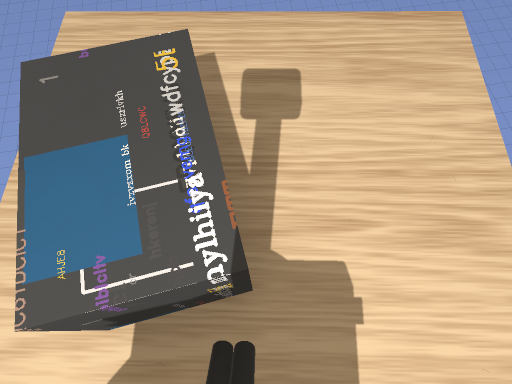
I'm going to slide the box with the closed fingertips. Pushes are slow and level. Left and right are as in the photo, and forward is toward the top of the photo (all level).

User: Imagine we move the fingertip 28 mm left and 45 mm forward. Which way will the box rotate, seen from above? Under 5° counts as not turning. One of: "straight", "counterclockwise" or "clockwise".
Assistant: straight

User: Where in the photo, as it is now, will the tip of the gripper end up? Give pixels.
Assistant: (170, 234)

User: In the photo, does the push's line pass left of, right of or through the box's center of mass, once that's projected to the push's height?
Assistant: Through it

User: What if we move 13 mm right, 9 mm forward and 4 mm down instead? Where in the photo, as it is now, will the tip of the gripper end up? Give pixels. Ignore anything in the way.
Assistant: (267, 326)
